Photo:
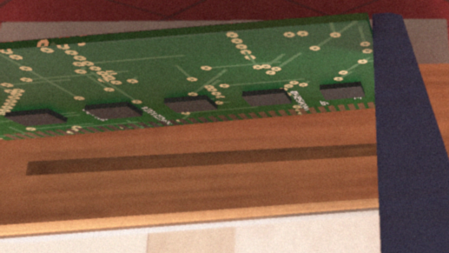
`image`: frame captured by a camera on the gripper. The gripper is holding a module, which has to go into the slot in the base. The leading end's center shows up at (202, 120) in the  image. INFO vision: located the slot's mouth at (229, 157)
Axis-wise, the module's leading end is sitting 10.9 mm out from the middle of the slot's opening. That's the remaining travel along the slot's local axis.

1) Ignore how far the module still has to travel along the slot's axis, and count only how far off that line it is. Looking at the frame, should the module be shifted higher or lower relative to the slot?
Lower
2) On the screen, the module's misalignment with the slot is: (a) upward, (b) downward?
(a) upward
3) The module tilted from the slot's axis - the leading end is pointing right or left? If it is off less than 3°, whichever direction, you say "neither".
Right
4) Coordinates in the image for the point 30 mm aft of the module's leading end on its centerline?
(124, 61)
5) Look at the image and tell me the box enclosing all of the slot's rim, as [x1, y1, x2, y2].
[28, 141, 405, 175]
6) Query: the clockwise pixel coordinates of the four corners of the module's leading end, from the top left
(17, 132), (382, 100), (383, 107), (15, 140)
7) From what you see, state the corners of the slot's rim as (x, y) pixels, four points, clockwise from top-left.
(30, 161), (404, 141), (405, 154), (28, 175)
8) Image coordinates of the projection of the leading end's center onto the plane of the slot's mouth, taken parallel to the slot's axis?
(213, 130)
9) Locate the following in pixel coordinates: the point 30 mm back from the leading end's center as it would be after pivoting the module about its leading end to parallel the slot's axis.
(156, 78)
